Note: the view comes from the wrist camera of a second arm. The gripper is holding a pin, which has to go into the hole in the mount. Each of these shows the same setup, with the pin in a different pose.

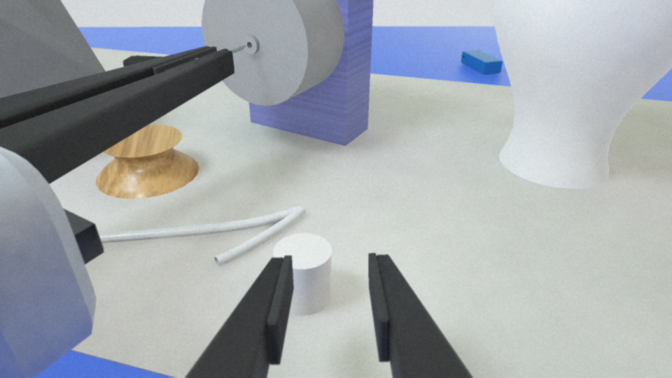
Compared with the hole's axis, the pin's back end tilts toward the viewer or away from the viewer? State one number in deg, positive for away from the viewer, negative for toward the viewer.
3
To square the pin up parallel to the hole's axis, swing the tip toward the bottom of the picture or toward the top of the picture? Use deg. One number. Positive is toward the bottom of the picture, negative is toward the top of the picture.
1

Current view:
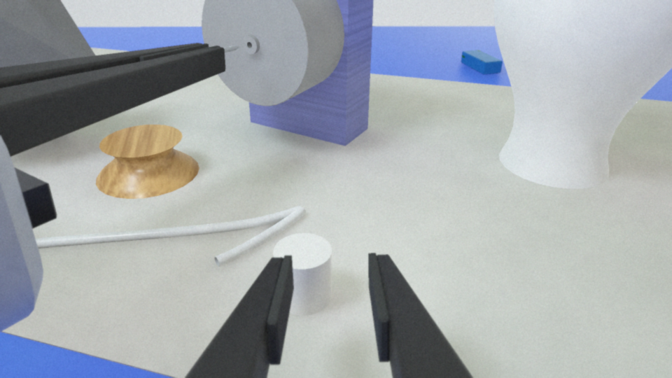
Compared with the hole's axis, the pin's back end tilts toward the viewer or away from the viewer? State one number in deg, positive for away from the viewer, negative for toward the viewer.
1
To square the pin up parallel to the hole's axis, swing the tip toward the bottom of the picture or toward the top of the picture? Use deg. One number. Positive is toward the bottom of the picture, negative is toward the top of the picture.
-4

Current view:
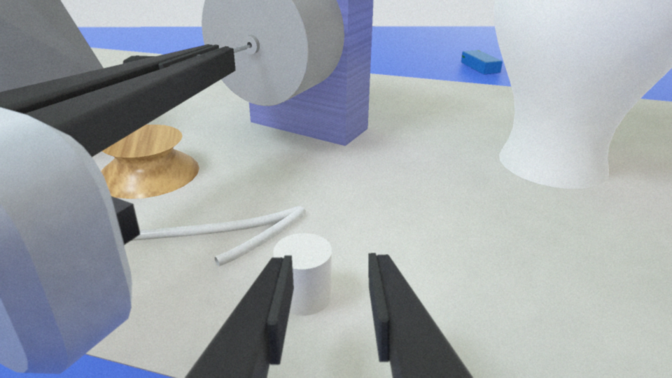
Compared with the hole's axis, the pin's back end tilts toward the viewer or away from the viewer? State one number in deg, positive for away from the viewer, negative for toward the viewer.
4
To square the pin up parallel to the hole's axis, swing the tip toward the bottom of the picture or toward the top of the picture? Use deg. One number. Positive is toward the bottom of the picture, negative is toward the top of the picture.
-2

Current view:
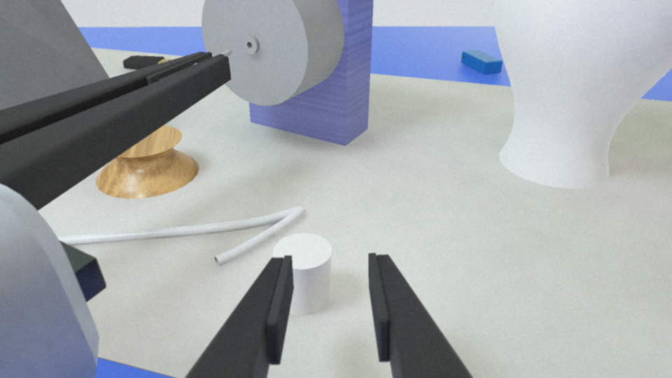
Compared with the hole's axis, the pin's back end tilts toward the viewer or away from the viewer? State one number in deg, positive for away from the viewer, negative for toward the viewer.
-12
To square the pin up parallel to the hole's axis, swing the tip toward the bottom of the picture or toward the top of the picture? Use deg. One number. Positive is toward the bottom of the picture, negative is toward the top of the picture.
5
